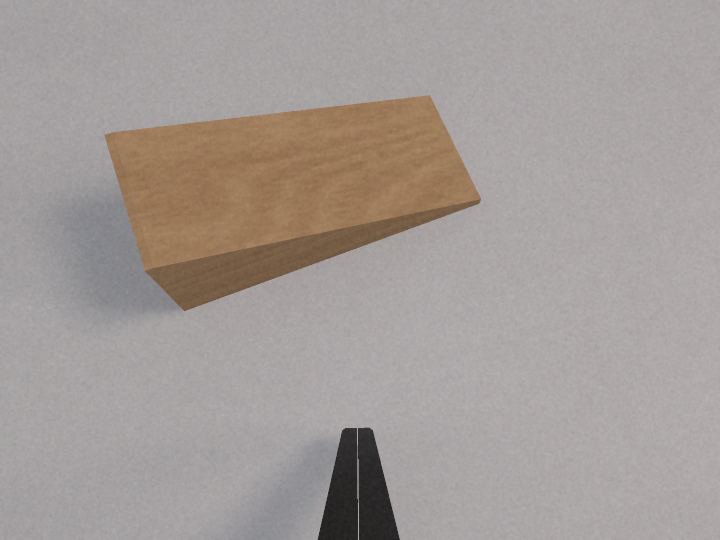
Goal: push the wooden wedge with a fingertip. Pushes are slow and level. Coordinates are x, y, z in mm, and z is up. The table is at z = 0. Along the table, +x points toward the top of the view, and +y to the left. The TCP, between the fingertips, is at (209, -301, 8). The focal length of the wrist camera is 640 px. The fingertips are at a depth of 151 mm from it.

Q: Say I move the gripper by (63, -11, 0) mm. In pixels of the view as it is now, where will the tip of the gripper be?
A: (398, 193)

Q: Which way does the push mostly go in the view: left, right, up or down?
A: up

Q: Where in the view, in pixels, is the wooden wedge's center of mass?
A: (267, 196)

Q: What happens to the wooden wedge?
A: It slides, and turns counterclockwise by about 10° (seen from above).
